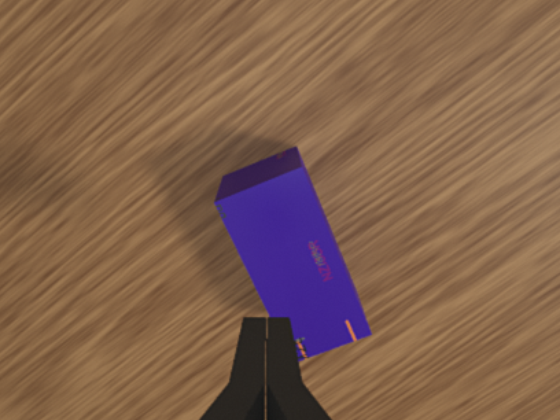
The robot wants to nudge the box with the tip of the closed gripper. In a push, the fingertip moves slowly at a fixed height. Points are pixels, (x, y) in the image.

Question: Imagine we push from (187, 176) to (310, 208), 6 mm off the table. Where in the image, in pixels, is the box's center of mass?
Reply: (294, 252)

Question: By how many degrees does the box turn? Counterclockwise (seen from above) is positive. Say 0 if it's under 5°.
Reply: -50
